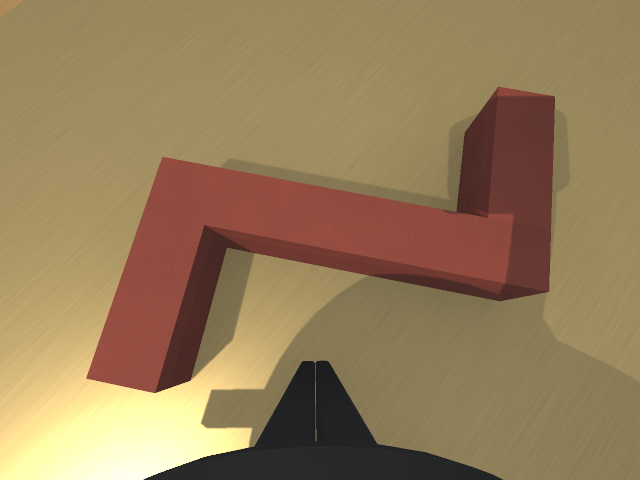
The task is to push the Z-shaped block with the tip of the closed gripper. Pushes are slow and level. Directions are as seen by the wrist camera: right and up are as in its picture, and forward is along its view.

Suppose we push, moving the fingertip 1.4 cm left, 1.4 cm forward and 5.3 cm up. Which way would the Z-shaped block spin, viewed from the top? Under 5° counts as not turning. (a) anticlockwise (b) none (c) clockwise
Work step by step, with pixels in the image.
The push goes from [315, 367] to [274, 193].
In the image, it goes mostly up.
The center of mass is at [343, 234]. Projected to the push's height, it's at [341, 241].
The push's line passes left of the center of mass.
Pushing up, left of the center of mass, turns it clockwise.
Answer: c
